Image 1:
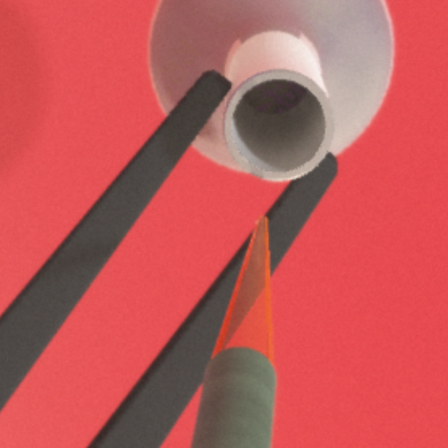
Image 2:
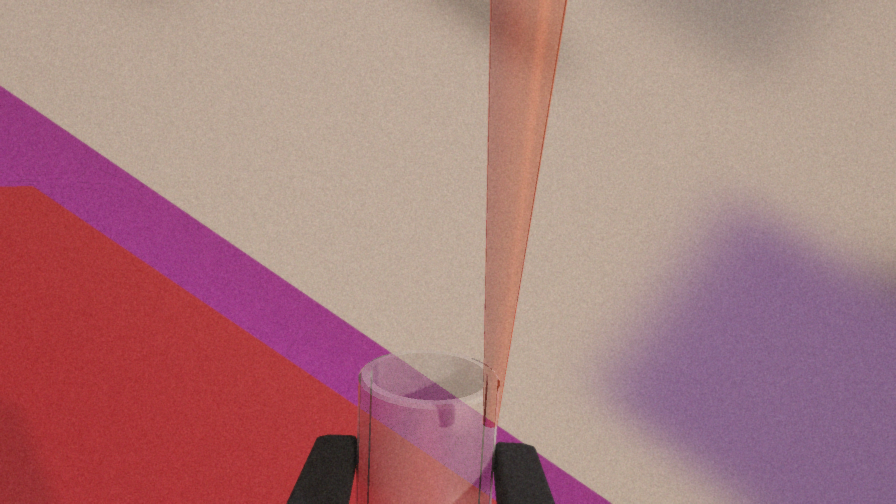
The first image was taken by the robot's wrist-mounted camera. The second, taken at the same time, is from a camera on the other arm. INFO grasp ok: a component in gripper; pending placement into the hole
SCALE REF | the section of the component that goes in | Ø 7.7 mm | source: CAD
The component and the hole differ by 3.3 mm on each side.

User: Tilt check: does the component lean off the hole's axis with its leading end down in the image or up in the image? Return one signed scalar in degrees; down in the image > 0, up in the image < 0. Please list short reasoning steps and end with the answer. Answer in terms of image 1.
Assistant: Leading end at (262, 220)
50 mm back along its center line: (241, 368)
If it were straight, that would be at (265, 331)
The difference has a component of 37.5 px down in the image
At about 8.02 px/mm, that's 37.5 / 8.02 = 4.7 mm
Its tail end leans asin(4.7 / 50) = 5° that way, so its leading end points up in the image
Answer: -5

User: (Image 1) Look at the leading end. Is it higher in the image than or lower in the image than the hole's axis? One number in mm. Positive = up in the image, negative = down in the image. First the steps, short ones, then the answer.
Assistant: Leading end at (262, 220), hole at (278, 126)
Gap along the axis ≈ 0.6 mm
Pushed straight in, it lands at (262, 219)
Its miss has a component of 93.0 px down in the image
Scale that way ≈ 6.38 px/mm
Offset = 93.0 / 6.38 = 14.6 mm
Answer: -14.6
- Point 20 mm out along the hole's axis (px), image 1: (281, 153)
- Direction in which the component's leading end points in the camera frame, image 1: [0.08, -0.41, 0.91]
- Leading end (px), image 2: (490, 423)
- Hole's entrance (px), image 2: (429, 374)
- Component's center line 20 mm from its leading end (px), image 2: (506, 241)
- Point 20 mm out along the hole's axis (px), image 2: (437, 213)
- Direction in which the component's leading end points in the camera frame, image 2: [-0.06, 0.94, 0.33]
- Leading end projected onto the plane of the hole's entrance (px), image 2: (489, 428)
